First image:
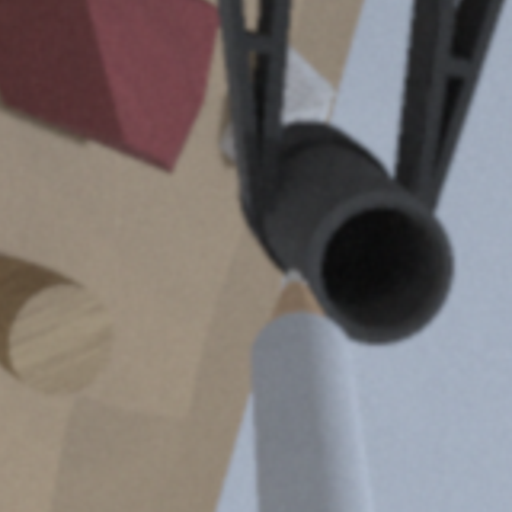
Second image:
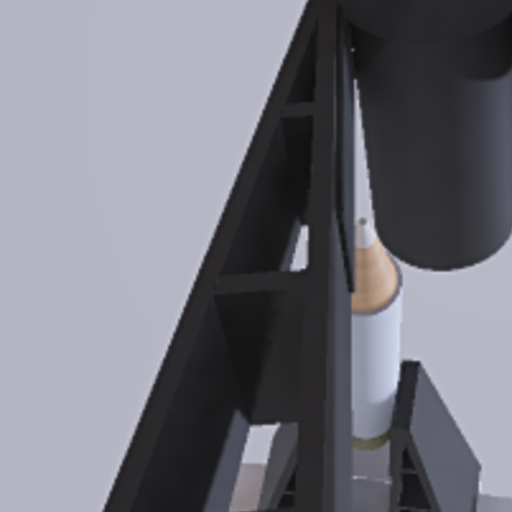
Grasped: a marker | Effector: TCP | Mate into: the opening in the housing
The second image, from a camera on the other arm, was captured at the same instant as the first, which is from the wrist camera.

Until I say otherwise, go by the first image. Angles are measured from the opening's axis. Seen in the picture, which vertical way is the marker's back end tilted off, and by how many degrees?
Down, 15°

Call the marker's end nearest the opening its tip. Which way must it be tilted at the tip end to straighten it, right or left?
left

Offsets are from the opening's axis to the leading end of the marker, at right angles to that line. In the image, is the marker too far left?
Yes

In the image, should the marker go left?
No

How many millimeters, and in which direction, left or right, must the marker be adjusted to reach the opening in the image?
12 mm, right
